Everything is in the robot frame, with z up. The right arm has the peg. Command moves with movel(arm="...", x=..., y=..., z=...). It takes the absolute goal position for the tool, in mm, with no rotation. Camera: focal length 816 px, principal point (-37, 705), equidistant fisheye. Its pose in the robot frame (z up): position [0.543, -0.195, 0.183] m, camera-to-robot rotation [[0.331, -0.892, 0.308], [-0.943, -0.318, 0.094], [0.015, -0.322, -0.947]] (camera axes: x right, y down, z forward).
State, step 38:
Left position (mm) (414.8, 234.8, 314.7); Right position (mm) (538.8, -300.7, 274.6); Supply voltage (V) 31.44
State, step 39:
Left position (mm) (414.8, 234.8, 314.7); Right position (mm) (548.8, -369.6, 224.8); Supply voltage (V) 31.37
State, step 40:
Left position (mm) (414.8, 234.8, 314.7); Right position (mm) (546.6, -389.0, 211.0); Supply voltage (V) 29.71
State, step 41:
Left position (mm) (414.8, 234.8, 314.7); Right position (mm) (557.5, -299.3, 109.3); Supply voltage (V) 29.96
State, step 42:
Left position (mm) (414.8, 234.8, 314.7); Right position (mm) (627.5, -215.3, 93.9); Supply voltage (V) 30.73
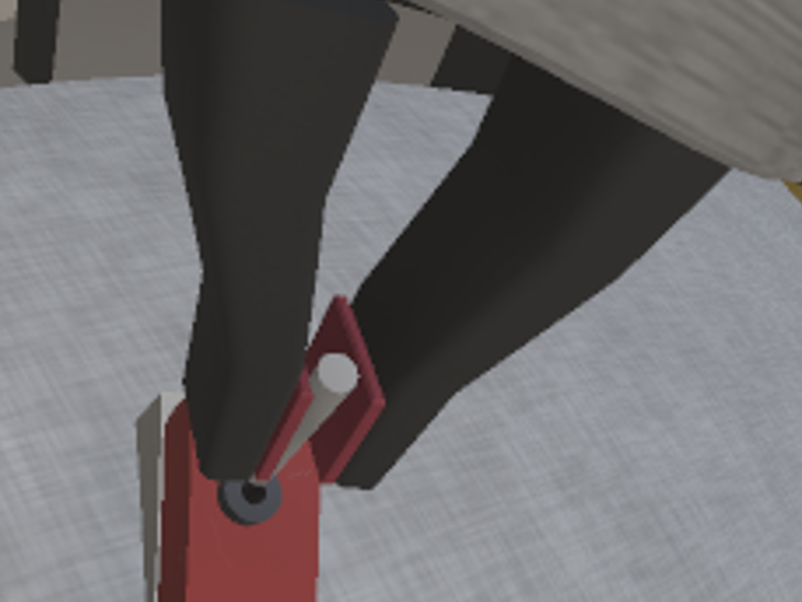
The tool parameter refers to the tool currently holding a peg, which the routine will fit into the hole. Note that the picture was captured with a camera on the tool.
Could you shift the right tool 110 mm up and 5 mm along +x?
movel(arm="right", x=632.5, y=-215.3, z=203.9)
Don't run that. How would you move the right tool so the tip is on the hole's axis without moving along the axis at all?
movel(arm="right", x=629.5, y=-220.9, z=94.1)
